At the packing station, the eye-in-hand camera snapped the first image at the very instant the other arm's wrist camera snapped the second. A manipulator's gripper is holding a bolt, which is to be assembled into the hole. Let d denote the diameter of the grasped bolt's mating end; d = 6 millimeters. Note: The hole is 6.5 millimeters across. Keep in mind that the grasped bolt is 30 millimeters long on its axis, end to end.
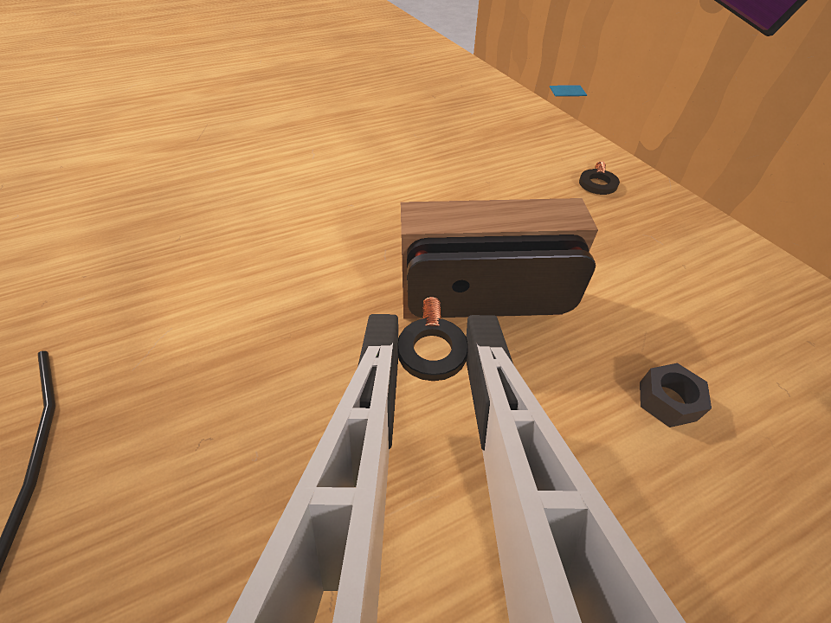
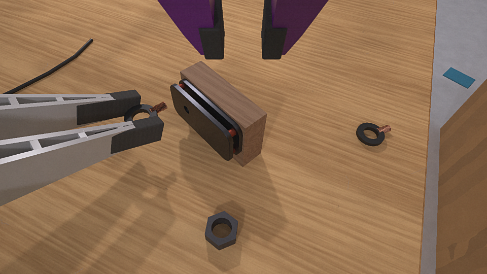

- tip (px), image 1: [431, 302]
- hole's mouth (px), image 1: [460, 286]
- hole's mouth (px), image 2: [186, 109]
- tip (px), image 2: [165, 104]
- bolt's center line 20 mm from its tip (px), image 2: [139, 117]
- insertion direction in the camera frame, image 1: [-0.03, -0.76, 0.65]
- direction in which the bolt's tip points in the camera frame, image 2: [0.77, -0.49, 0.41]
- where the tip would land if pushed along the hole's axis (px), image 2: [176, 98]

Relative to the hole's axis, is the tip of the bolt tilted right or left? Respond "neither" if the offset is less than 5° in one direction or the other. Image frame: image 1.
neither

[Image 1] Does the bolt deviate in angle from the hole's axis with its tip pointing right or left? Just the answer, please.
right
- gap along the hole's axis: 9.9 mm
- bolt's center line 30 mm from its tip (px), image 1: [433, 377]

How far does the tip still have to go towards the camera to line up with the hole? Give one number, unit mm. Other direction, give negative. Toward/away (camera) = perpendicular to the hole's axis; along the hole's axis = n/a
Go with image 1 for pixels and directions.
-4.2

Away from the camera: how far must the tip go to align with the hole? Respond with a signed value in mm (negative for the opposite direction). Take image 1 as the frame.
4.2
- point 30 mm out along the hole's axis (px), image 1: [471, 354]
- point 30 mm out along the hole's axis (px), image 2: [150, 131]
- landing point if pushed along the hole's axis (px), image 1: [429, 282]

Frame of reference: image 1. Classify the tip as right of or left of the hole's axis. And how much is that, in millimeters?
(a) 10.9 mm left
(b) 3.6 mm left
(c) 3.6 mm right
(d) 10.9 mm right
a

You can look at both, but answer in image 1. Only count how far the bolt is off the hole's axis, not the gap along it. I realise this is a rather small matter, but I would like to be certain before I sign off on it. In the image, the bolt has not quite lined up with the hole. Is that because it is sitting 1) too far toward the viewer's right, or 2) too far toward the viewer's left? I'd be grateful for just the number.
2

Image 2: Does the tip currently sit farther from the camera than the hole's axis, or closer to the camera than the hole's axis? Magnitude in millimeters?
farther, 5.5 mm

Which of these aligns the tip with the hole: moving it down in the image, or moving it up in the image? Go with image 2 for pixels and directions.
down

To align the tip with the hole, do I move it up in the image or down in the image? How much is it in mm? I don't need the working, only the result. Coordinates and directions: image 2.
down, 10.3 mm

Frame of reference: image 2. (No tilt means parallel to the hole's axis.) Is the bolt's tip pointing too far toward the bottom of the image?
Yes

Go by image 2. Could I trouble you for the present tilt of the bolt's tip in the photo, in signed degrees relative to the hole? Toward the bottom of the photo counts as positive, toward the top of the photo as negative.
+2°
